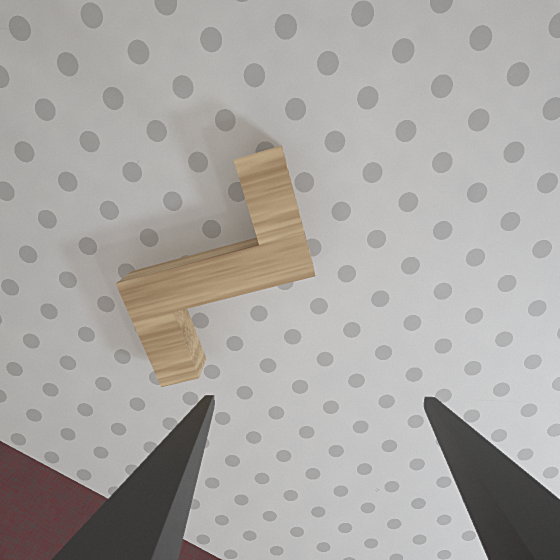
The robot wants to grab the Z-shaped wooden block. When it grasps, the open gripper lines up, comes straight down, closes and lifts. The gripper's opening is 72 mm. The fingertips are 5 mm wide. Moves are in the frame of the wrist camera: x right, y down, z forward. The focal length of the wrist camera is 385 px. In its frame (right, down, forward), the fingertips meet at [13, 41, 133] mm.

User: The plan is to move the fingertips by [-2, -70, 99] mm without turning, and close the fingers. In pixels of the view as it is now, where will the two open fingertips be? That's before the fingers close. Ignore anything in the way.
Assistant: [239, 232] and [358, 232]

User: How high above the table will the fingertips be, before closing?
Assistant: 4 mm

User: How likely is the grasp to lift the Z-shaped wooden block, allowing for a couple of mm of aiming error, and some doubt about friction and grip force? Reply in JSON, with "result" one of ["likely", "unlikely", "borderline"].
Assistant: {"result": "likely"}

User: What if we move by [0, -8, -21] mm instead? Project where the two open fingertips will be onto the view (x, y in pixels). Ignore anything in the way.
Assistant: [202, 392] and [450, 394]

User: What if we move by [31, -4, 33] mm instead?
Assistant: [298, 365] and [466, 366]

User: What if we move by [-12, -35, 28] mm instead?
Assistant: [197, 295] and [369, 296]

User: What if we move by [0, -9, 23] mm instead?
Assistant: [224, 359] and [402, 360]

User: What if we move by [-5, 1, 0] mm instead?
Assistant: [201, 402] and [410, 403]

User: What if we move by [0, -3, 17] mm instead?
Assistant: [222, 376] and [407, 378]

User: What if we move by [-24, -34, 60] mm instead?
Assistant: [186, 293] and [329, 294]
